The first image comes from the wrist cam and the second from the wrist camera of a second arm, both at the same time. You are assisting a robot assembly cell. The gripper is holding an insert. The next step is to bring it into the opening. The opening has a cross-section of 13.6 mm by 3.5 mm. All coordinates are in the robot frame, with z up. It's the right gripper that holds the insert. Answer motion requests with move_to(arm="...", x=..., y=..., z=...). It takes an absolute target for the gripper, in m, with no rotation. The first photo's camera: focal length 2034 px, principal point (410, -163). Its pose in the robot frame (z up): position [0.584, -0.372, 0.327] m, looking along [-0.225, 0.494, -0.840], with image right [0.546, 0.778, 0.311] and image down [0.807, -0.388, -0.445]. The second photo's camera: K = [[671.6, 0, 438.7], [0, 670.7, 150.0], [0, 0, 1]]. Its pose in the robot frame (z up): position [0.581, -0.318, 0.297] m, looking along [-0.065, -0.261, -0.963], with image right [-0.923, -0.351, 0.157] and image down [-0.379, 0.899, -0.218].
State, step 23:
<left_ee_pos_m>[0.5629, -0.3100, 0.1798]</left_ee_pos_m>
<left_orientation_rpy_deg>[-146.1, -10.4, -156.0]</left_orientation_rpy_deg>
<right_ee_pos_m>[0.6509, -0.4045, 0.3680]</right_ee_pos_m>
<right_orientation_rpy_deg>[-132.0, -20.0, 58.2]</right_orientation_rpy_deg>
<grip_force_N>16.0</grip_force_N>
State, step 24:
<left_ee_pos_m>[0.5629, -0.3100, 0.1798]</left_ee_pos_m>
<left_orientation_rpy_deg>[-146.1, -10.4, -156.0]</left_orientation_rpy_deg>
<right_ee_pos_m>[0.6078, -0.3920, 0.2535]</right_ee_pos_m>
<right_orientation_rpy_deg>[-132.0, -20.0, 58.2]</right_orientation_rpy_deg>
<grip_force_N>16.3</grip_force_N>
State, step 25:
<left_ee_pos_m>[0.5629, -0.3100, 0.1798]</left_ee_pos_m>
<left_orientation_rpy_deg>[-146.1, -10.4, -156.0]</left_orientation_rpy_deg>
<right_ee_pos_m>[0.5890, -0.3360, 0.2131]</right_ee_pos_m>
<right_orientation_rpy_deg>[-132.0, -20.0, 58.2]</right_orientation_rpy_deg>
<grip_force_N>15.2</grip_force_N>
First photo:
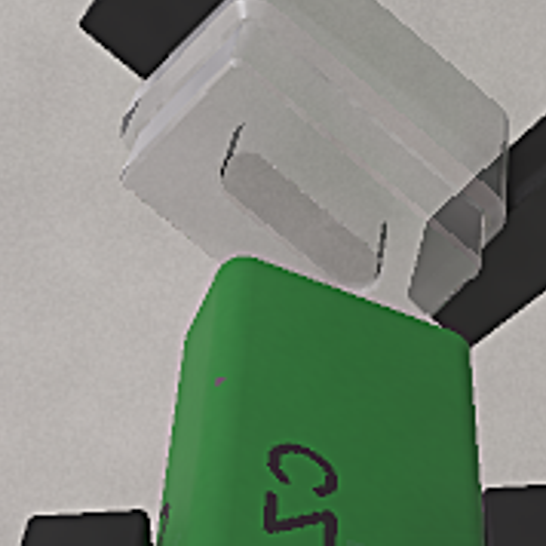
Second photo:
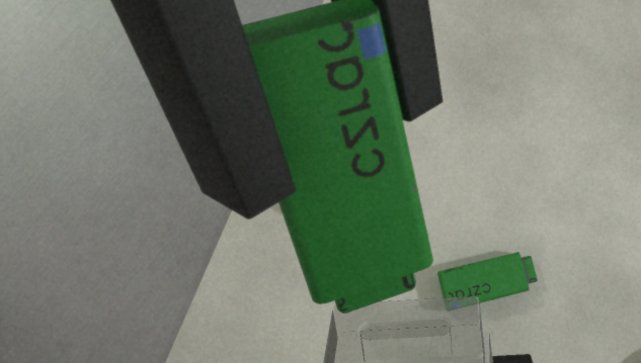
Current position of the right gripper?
[0.5890, -0.3360, 0.2131]

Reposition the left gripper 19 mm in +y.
move_to(arm="left", x=0.5629, y=-0.2910, z=0.1798)

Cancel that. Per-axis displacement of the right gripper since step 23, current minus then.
[-0.0619, 0.0685, -0.1549]

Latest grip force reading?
15.2 N
